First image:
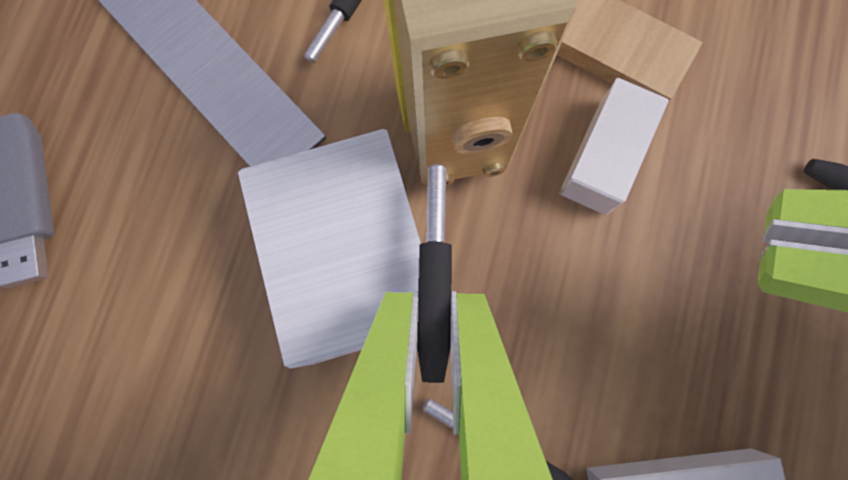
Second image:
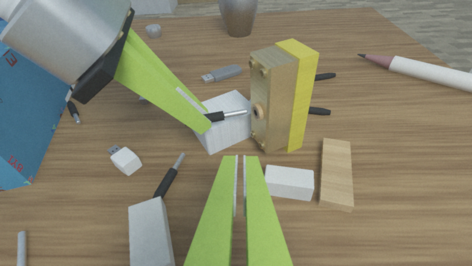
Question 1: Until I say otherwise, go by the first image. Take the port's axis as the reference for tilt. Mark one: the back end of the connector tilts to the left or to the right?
left
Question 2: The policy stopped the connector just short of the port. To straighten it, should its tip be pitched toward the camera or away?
Its tip should be pitched toward the camera.
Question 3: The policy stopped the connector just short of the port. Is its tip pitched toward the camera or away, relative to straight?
Its tip is pitched away from the camera.
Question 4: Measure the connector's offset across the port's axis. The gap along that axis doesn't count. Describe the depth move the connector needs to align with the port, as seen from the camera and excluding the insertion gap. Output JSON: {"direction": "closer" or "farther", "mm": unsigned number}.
{"direction": "closer", "mm": 3.8}
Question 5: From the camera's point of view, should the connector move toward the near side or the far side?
Toward the near side.
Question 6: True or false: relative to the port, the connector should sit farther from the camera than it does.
False
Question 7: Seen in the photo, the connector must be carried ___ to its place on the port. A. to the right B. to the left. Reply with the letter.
A
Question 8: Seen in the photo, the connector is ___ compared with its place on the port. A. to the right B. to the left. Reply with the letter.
B
